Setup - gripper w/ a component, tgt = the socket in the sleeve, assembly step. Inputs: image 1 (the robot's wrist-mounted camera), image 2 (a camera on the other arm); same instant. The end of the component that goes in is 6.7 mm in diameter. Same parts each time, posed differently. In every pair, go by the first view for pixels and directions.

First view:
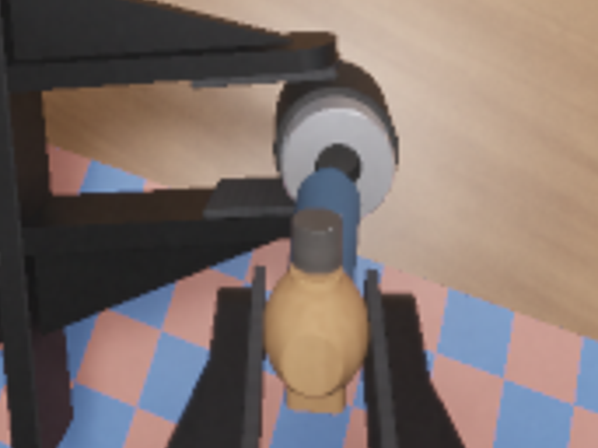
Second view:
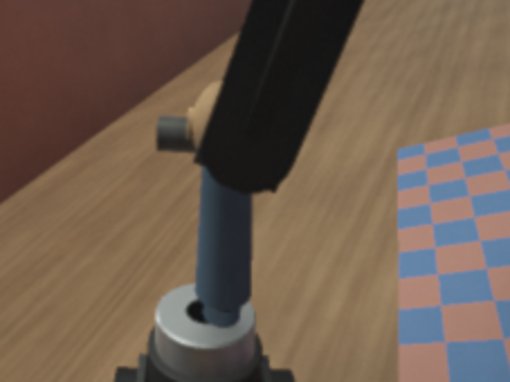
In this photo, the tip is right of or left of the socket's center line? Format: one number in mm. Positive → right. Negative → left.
-1.8
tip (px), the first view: (329, 187)
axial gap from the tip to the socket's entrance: 0.4 mm

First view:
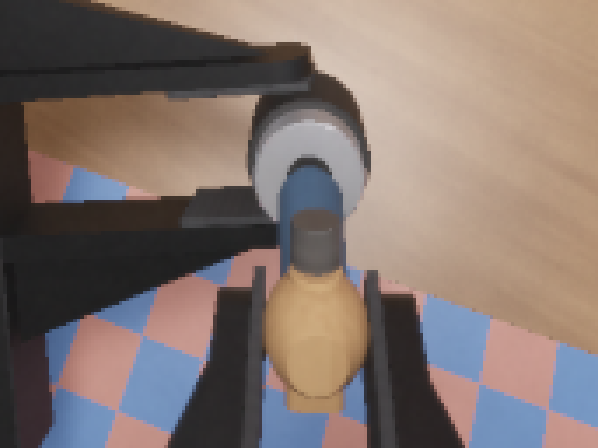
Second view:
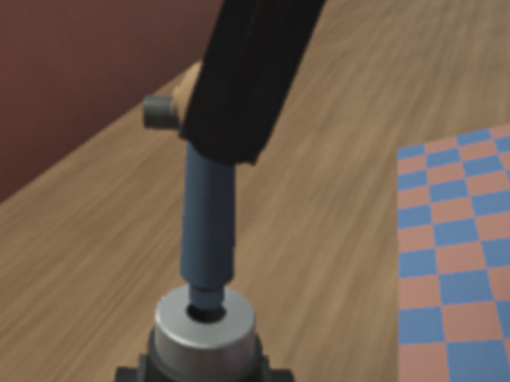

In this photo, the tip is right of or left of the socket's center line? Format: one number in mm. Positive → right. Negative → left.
0.0
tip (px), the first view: (309, 185)
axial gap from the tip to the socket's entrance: 2.6 mm

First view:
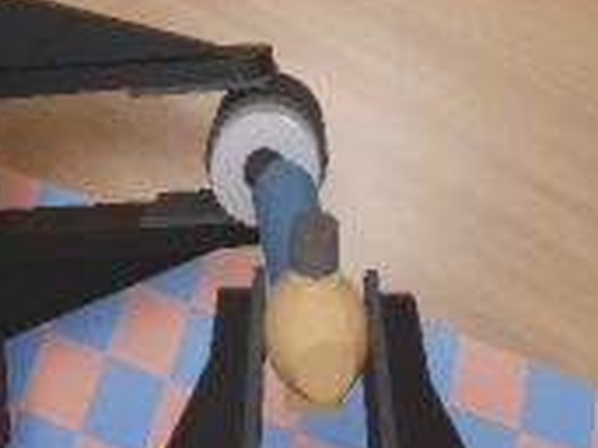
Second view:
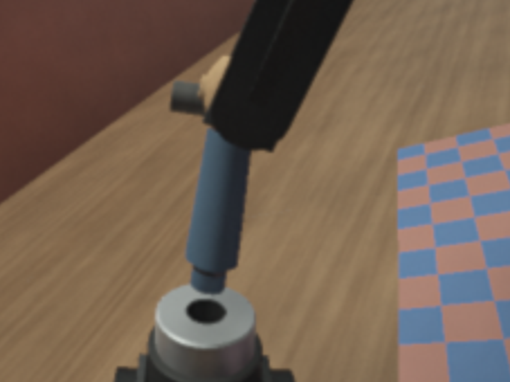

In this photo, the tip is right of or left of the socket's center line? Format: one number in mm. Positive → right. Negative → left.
2.6
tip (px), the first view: (280, 178)
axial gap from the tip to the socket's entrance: 3.4 mm

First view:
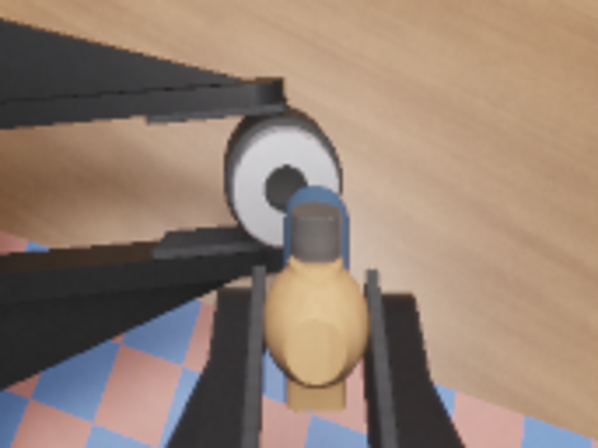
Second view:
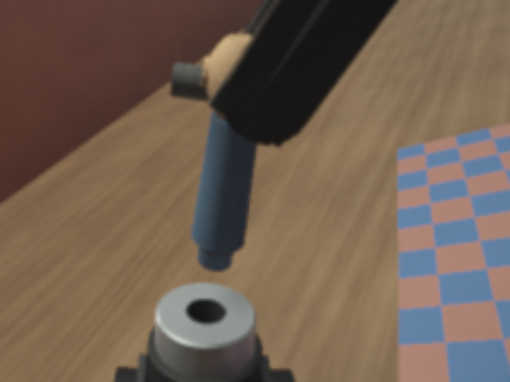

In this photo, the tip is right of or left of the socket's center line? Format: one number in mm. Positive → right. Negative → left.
4.4
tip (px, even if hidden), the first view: (316, 207)
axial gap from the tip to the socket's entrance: 7.8 mm

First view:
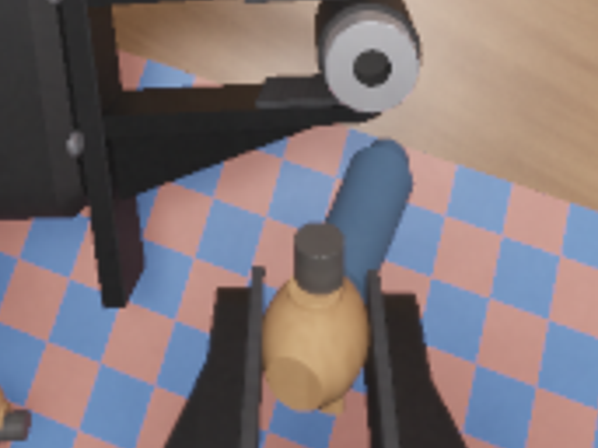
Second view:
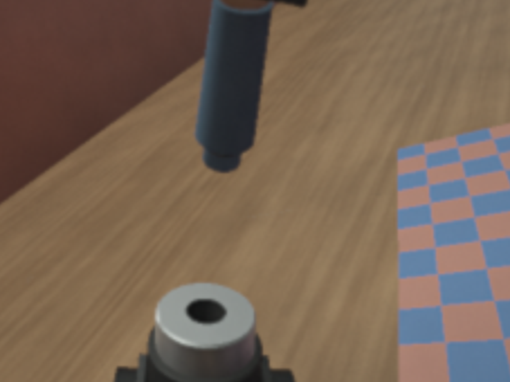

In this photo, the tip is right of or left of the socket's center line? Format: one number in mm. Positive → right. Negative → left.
-0.5
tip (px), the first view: (389, 156)
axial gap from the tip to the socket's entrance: 29.5 mm

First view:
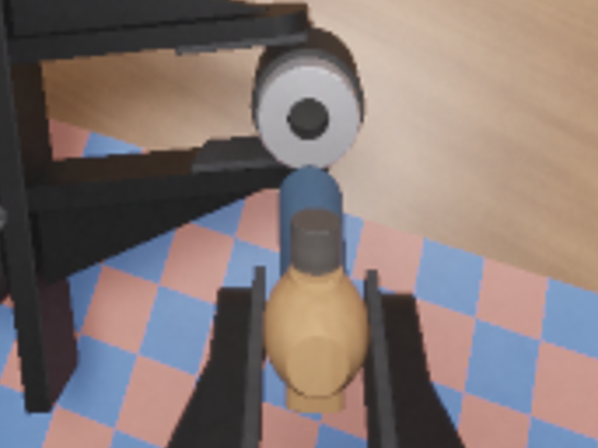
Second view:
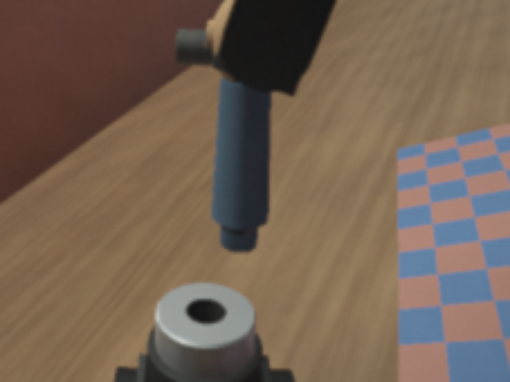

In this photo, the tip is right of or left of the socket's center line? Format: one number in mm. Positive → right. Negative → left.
-0.3
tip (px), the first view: (309, 184)
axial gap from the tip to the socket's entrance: 14.1 mm
